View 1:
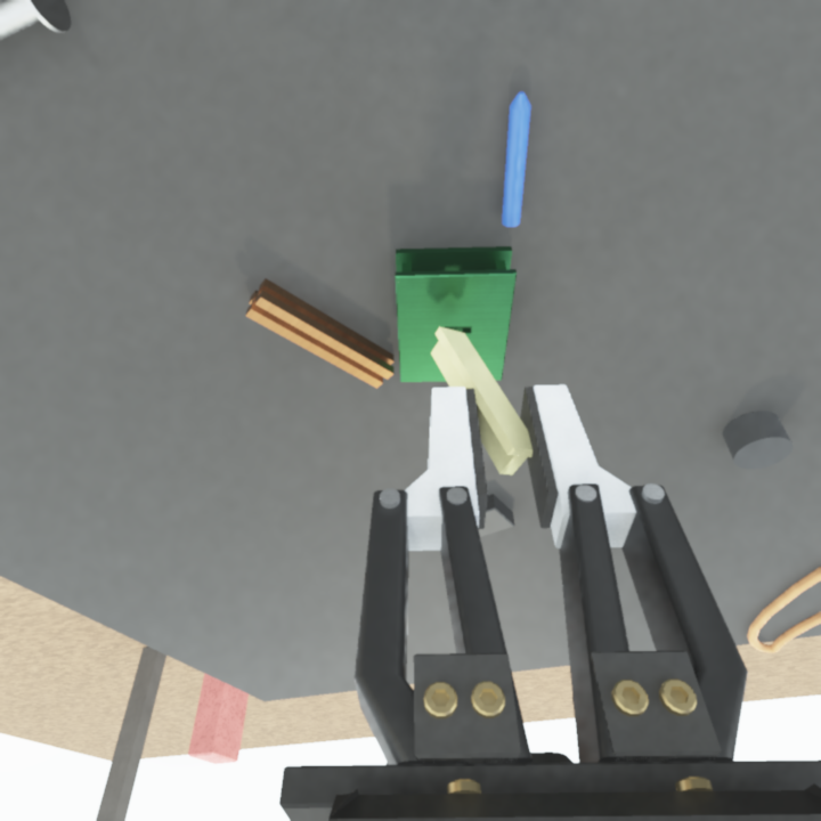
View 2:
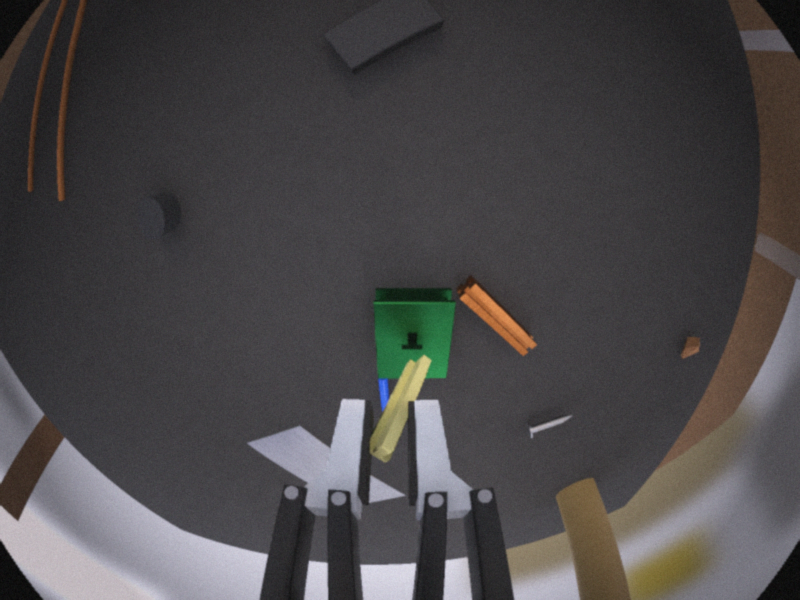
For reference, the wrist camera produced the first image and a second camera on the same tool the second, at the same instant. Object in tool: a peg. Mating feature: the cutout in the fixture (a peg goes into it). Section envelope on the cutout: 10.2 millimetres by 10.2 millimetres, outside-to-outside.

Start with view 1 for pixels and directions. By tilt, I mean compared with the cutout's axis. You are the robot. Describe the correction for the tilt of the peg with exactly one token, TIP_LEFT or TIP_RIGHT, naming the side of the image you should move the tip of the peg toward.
TIP_RIGHT

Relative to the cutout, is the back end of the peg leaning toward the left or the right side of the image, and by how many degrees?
Toward the right side, 20 degrees

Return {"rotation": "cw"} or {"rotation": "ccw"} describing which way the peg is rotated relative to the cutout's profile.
{"rotation": "cw"}

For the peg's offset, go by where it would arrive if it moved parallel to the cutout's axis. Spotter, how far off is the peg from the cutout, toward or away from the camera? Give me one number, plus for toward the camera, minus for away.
+6.7 mm

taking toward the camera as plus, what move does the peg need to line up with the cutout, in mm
-6.7 mm

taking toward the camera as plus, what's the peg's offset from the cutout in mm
+6.7 mm

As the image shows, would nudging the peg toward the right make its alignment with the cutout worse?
No

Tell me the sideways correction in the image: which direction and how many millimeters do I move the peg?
Right, 3.9 mm

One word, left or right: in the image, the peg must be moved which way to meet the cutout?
right
